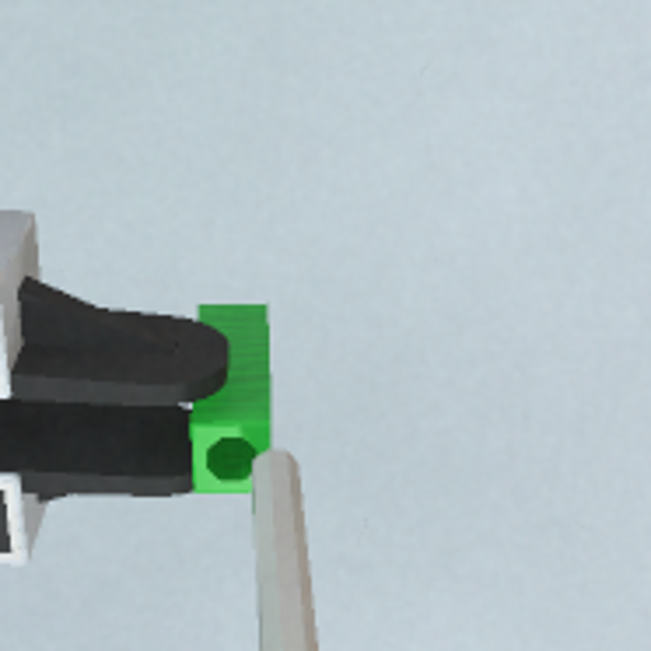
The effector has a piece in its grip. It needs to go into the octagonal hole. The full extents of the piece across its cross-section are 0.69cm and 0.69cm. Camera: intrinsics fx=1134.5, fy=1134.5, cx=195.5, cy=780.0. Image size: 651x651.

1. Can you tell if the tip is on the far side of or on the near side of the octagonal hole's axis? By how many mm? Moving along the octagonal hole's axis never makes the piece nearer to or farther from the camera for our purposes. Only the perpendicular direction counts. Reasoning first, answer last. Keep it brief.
Tip at (274, 470), octagonal hole at (231, 459)
Gap along the axis ≈ 0.2 mm
Pushed straight in, it lands at (274, 469)
Its miss has a component of 10.5 px to the far side
Scale that way ≈ 5.88 px/mm
Offset = 10.5 / 5.88 = 1.8 mm
Answer: 1.8 mm to the far side
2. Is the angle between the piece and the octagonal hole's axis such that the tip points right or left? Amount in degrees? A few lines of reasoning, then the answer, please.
Tip at (274, 470)
30 mm back along its center line: (284, 591)
If it were straight, that would be at (279, 591)
The difference has a component of 5.2 px right
At about 7.53 px/mm, that's 5.2 / 7.53 = 0.7 mm
Its rear end leans asin(0.7 / 30) = 1° that way, so its tip points left
Answer: 1 deg left
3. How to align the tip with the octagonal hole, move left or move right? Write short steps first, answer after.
Tip at (274, 470), octagonal hole at (231, 459)
Gap along the axis ≈ 0.2 mm
Pushed straight in, it lands at (274, 469)
Its miss has a component of 42.6 px right
Scale that way ≈ 6.63 px/mm
Offset = 42.6 / 6.63 = 6.4 mm
Answer: left
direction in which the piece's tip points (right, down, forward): [0.01, -0.73, 0.69]
